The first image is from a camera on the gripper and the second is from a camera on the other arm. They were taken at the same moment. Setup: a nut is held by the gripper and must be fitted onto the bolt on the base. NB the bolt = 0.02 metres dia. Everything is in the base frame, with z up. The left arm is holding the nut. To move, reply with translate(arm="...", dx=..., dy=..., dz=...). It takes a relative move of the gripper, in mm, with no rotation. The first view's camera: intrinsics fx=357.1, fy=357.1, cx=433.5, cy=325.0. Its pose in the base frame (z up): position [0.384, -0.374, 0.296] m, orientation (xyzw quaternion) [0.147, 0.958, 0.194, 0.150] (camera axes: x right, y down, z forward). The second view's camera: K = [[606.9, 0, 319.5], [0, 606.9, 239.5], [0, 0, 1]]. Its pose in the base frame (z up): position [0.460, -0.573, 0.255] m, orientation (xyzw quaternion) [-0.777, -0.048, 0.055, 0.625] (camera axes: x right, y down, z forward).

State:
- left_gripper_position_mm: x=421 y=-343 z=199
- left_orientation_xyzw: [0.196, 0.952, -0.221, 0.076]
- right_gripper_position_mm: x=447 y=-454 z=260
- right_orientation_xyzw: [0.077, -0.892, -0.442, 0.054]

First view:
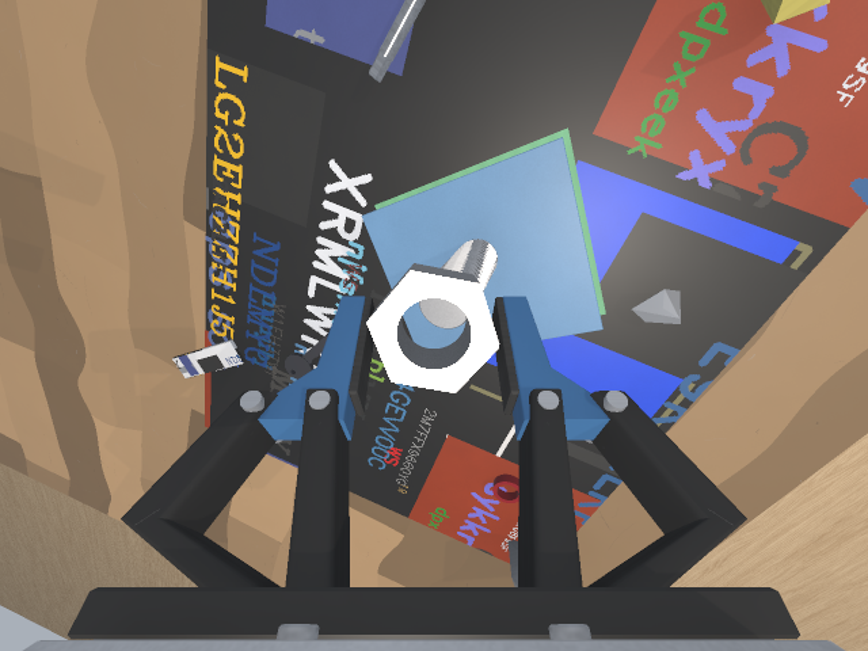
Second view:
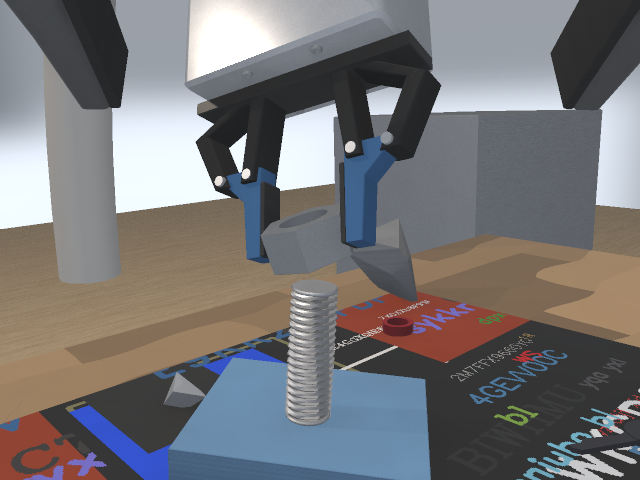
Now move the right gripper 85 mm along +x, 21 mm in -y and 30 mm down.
translate(arm="right", dx=85, dy=-21, dz=-30)

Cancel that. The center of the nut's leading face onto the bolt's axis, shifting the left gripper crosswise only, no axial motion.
translate(arm="left", dx=0, dy=0, dz=0)
